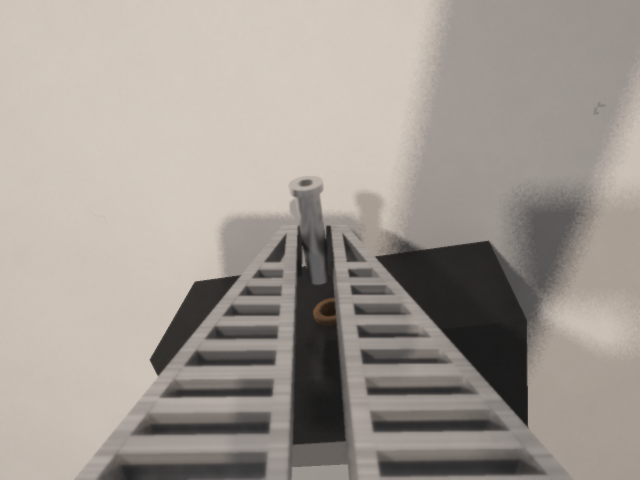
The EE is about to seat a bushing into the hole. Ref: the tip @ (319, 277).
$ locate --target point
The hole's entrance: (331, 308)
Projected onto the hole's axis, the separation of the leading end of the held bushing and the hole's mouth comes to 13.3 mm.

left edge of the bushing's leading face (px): (308, 279)
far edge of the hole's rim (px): (329, 301)
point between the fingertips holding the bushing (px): (314, 233)
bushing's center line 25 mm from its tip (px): (307, 196)
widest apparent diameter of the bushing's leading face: 23 px
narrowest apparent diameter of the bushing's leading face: 13 px
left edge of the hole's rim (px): (320, 311)
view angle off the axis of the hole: 54°
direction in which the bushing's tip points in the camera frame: [0.12, 0.85, 0.51]
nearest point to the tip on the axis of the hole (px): (322, 271)
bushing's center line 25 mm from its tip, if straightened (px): (298, 196)
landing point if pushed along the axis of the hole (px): (329, 315)
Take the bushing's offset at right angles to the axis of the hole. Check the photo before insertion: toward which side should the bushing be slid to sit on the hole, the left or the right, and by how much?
The right, 1.2 mm
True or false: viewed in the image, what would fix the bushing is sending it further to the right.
True
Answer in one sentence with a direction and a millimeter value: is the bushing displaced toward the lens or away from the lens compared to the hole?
It is displaced 3.0 mm toward the lens.
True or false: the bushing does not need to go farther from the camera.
False
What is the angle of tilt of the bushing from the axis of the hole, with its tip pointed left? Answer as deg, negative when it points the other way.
5
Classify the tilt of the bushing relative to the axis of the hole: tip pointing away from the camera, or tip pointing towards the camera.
away
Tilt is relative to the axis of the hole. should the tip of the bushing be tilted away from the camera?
no
